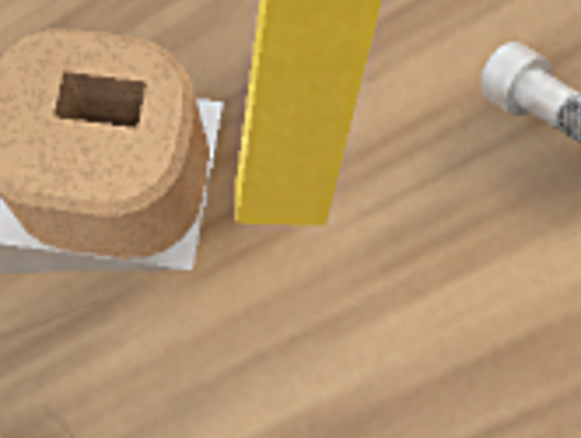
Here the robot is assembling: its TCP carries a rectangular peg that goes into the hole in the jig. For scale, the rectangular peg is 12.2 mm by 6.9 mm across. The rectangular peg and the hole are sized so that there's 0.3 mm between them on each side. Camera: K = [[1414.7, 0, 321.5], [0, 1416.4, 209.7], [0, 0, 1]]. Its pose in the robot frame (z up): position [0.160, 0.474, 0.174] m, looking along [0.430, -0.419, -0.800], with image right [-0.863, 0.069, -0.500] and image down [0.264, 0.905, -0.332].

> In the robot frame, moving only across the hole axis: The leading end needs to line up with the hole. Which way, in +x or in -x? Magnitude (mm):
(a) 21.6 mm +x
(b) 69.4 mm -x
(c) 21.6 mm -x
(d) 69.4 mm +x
a
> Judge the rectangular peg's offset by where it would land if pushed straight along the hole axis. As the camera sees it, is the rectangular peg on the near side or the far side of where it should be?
the near side
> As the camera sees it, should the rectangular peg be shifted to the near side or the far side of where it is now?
the far side
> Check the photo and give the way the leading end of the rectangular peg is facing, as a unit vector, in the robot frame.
[0.60, 0.08, -0.79]
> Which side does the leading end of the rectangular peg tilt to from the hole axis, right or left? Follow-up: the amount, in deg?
Left, 11.3 deg
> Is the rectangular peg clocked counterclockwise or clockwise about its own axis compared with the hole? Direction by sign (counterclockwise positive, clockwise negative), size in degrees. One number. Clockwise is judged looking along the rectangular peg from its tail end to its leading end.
9.3
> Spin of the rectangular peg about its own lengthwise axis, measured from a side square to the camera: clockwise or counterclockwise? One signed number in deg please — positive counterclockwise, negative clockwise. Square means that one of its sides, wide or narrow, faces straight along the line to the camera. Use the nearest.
9.8
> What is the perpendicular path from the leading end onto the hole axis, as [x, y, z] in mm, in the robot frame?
[21.6, -21.3, 14.6]
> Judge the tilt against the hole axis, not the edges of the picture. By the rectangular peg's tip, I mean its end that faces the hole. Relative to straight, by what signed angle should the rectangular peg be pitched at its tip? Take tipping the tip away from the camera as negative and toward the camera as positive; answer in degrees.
-9.1°
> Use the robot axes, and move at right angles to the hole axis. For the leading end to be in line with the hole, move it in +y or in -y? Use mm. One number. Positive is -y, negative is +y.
21.3
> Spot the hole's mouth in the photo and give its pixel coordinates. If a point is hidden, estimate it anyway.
(100, 99)
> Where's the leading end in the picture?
(280, 204)
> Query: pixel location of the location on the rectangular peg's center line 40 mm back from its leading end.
(314, 27)
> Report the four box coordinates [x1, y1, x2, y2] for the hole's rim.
[53, 71, 147, 128]
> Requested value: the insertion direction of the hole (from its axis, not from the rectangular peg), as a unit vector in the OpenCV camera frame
[0.02, 0.31, 0.95]
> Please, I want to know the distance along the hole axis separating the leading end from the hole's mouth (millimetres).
9.2 mm
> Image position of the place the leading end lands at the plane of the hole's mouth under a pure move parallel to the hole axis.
(284, 224)
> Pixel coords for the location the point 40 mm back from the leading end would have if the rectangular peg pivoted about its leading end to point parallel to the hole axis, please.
(263, 92)
